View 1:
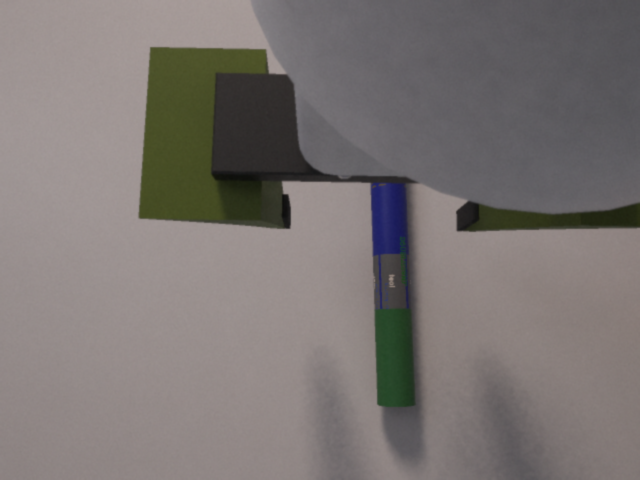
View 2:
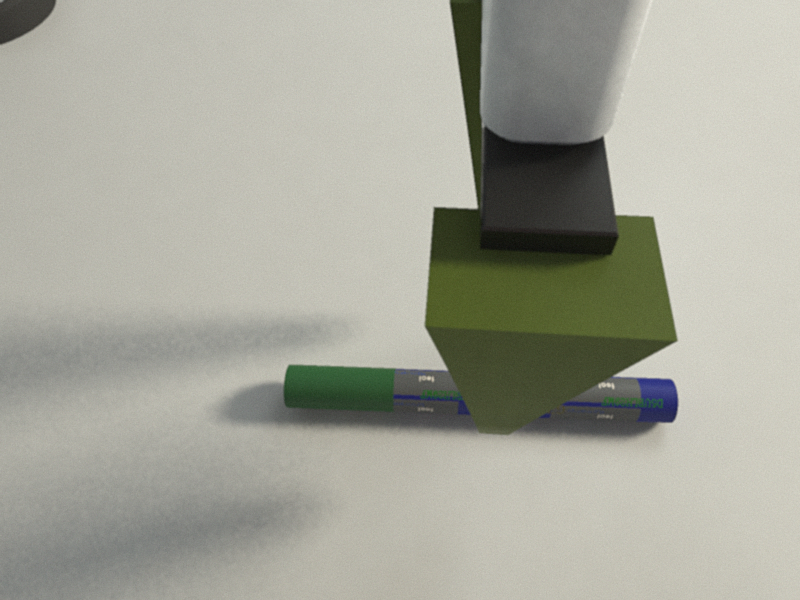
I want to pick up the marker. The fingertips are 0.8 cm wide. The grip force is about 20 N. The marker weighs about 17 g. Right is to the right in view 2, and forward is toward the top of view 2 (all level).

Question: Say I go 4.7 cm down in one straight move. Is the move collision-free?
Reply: No
